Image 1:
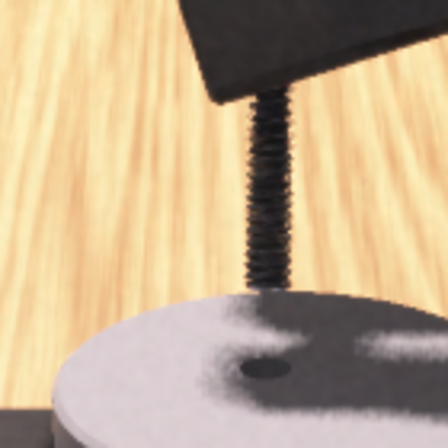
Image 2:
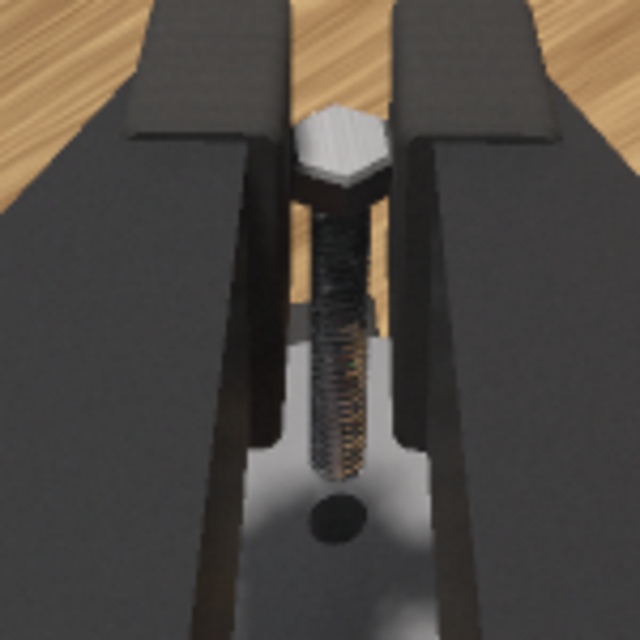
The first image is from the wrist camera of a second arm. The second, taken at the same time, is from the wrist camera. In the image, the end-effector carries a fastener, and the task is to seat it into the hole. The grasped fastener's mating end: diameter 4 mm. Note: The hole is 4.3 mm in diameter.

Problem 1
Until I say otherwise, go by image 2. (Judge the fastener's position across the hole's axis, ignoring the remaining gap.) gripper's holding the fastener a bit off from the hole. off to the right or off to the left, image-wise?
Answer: to the right
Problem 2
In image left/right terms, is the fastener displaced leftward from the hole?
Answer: No
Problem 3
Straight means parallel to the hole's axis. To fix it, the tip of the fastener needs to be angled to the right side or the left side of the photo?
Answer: It needs to be angled to the right side.
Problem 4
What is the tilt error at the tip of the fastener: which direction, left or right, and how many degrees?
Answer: Left, 10°
